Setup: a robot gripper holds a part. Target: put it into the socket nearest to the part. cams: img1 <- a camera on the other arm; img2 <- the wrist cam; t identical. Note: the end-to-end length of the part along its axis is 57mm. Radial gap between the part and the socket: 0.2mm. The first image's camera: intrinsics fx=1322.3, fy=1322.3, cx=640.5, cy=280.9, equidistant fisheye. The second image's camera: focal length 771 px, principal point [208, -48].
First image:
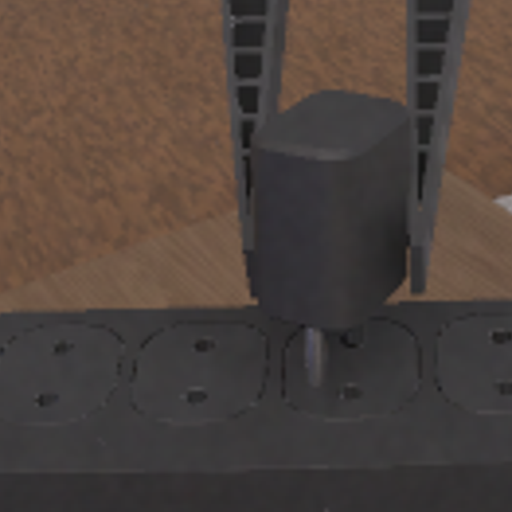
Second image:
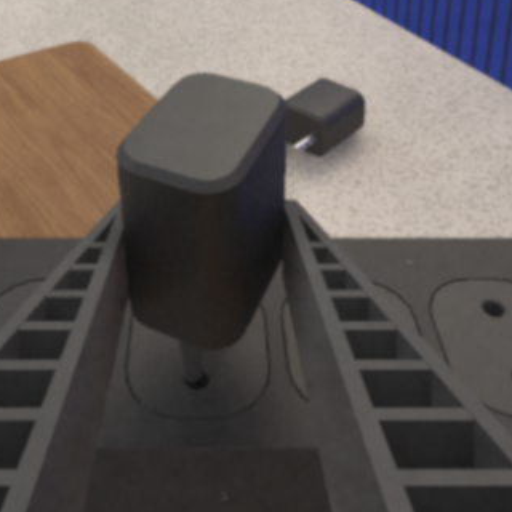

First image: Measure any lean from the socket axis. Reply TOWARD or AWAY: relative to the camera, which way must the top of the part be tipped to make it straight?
TOWARD
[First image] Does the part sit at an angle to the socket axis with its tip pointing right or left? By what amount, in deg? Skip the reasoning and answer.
1.8° left
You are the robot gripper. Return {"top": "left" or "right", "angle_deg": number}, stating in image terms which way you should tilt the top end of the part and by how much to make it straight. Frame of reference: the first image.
{"top": "left", "angle_deg": 1.8}
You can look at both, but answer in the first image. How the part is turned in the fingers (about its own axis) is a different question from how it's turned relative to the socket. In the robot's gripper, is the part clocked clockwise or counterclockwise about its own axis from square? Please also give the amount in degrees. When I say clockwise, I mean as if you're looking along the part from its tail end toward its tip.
25.7° clockwise
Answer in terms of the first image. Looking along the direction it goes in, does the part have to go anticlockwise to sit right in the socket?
Yes
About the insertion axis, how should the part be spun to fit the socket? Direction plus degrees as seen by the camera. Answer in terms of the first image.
CCW 25.8°
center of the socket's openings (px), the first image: [350, 365]
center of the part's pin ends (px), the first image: [337, 361]
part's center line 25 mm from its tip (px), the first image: [334, 260]
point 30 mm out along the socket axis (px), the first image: [344, 248]
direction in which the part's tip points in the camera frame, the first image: [-0.09, 0.88, 0.47]
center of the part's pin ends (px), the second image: [212, 337]
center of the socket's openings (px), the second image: [198, 341]
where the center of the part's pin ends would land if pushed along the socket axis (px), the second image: [212, 341]
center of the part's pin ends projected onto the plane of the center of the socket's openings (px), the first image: [337, 365]
